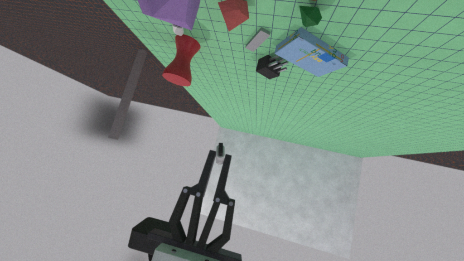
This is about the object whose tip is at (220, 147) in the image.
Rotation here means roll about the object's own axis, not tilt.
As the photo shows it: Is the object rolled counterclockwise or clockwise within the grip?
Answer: counterclockwise
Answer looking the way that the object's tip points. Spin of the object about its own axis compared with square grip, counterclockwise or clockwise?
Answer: clockwise
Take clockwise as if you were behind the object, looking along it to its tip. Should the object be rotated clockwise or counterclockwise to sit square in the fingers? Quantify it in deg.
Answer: 16° counterclockwise
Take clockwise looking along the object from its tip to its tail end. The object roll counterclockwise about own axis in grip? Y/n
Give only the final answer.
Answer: yes
